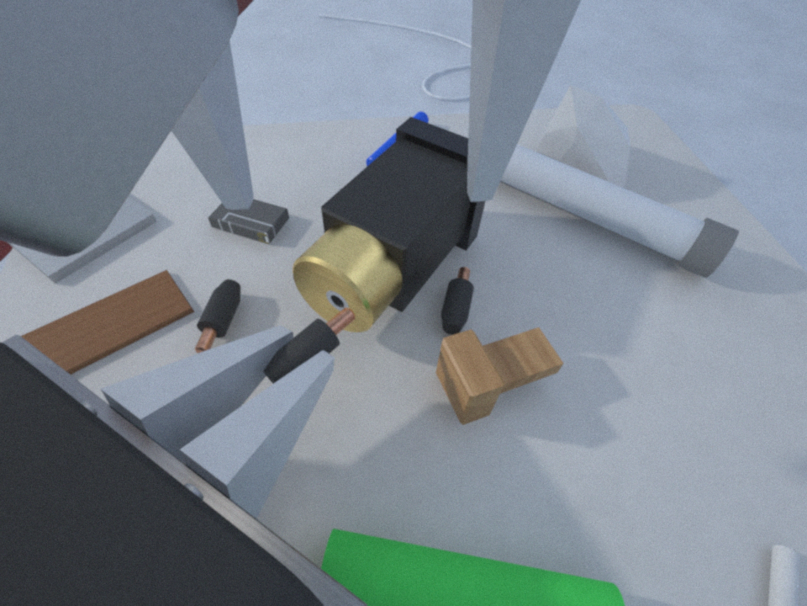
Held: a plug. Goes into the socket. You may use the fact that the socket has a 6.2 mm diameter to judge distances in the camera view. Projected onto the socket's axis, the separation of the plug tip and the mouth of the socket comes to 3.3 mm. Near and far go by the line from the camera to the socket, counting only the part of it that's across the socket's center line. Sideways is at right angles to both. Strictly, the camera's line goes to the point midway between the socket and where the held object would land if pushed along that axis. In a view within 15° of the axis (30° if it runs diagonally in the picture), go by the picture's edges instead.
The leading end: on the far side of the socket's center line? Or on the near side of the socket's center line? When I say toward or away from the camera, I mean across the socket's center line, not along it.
near side
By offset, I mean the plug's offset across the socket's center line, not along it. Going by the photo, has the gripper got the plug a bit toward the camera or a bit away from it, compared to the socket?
A bit toward the camera, 7 mm.
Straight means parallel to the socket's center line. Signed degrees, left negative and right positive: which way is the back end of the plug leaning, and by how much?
-8°
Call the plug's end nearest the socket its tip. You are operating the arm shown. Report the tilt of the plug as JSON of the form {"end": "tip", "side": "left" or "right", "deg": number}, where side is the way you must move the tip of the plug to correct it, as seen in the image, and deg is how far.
{"end": "tip", "side": "left", "deg": 8}
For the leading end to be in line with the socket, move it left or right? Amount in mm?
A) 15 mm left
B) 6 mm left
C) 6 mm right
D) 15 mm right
B
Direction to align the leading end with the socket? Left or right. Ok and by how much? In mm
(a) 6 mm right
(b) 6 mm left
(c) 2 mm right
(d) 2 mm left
b
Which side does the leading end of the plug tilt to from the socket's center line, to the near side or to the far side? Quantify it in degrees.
near side, 8 degrees
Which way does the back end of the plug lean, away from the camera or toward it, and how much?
Away from the camera, 8 degrees.
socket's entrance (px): (337, 301)
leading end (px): (351, 312)
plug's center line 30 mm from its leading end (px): (283, 369)
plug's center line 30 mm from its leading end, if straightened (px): (295, 376)
